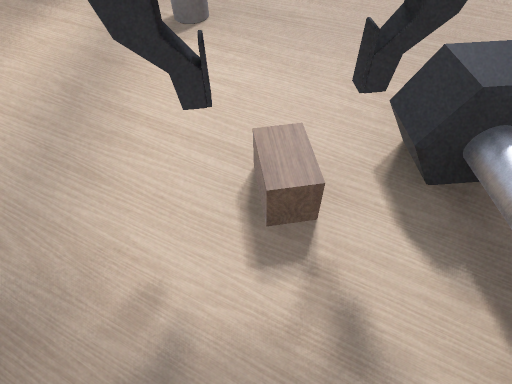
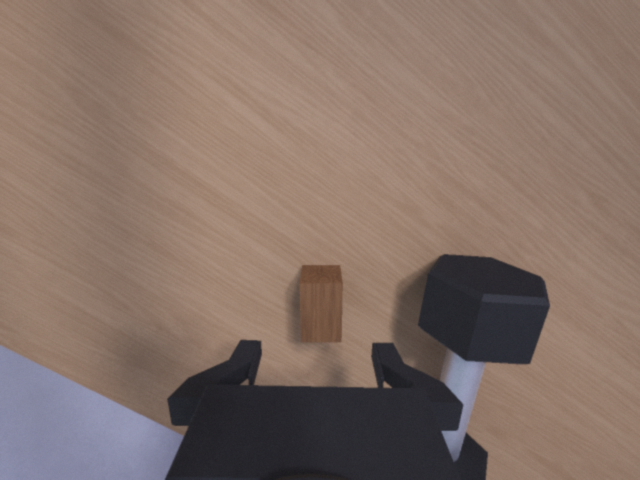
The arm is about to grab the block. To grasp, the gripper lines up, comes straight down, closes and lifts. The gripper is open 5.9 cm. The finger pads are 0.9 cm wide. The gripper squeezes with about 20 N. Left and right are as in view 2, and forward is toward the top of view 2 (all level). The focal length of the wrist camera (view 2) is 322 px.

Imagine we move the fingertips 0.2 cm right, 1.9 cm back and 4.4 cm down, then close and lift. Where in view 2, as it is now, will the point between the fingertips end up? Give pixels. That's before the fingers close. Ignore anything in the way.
[320, 330]

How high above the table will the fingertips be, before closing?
1.9 cm

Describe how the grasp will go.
It's held firmly, and lifts cleanly.

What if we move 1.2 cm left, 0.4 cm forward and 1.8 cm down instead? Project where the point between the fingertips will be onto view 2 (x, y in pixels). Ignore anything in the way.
[297, 322]

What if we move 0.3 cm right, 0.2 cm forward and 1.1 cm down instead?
[322, 332]

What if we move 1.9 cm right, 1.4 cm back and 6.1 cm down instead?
[343, 310]

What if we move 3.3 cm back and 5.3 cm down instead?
[317, 339]

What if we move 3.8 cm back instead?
[316, 402]

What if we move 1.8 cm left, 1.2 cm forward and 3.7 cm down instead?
[288, 294]

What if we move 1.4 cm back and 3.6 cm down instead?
[317, 331]

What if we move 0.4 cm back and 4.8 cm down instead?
[317, 307]
